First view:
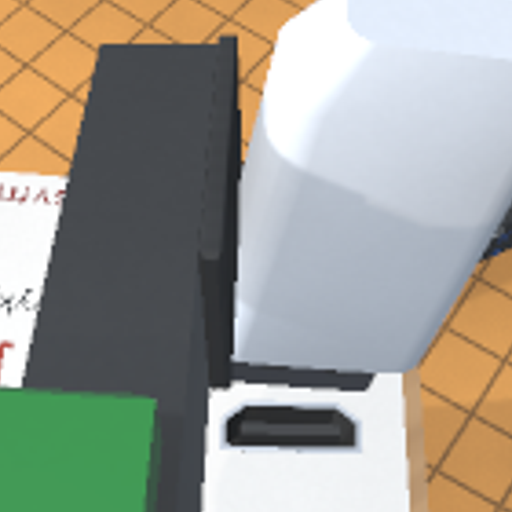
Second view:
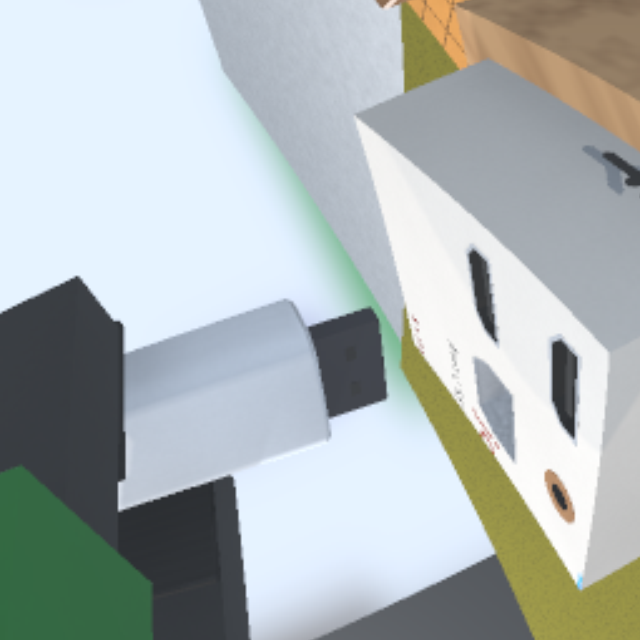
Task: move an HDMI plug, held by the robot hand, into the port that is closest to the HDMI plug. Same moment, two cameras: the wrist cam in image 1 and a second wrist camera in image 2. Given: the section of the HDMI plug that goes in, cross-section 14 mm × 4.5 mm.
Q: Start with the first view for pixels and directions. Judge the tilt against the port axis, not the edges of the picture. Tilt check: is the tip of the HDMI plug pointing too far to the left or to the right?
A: left

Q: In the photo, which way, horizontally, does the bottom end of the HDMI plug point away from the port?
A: Left

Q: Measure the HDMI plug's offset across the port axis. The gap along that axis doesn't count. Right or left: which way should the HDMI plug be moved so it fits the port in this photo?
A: right

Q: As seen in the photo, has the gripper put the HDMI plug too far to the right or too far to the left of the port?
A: It has put it too far to the left.

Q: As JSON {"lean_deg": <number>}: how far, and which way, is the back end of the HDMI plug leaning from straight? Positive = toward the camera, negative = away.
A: {"lean_deg": -5}

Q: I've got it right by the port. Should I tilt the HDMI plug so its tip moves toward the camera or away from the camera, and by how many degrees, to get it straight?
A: Tip away from the camera, 5°

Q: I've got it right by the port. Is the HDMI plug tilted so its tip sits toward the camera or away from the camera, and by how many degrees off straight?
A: Tip toward the camera, 5°
